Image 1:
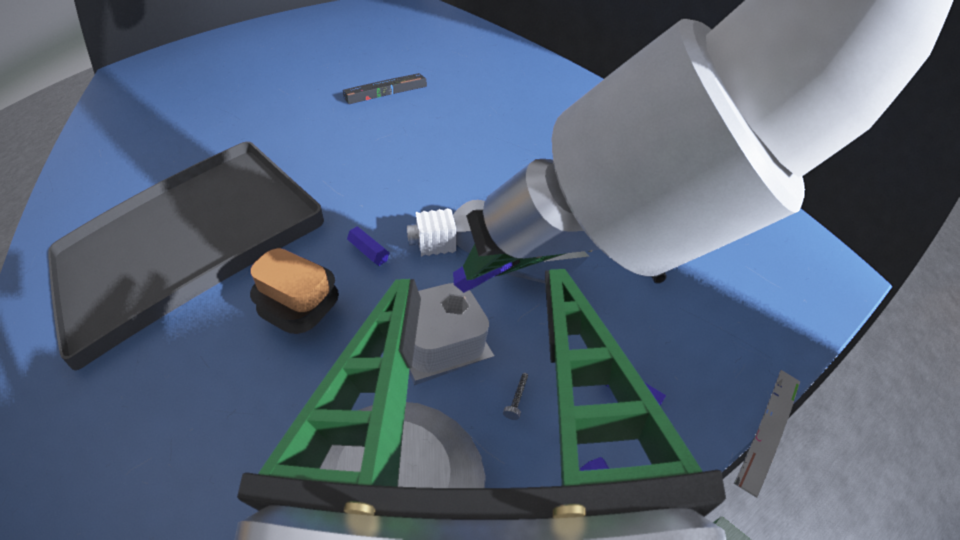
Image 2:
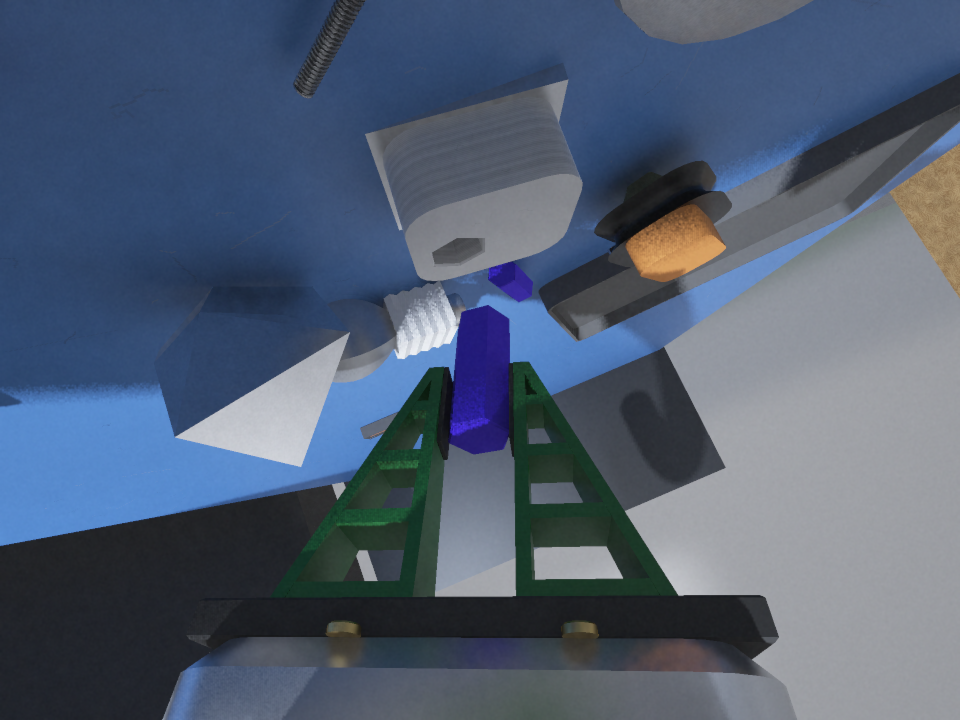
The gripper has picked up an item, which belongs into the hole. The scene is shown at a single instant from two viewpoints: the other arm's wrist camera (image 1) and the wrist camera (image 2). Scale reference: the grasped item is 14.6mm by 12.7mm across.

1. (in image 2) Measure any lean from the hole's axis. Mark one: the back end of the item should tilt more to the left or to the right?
right

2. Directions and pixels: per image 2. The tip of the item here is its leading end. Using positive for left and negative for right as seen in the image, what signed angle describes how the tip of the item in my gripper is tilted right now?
-14°

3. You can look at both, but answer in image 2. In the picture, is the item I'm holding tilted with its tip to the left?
No

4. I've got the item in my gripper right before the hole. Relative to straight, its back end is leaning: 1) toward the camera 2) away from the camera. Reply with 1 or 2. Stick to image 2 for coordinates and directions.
1

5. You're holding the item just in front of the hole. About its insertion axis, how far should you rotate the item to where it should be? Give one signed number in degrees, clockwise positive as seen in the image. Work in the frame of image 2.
-14°

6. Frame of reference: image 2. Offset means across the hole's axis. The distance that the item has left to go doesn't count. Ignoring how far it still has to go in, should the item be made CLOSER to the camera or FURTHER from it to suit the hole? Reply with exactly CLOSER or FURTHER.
FURTHER

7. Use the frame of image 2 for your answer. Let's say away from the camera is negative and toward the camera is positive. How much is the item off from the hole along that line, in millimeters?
+5 mm

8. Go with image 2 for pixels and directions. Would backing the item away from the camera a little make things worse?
No
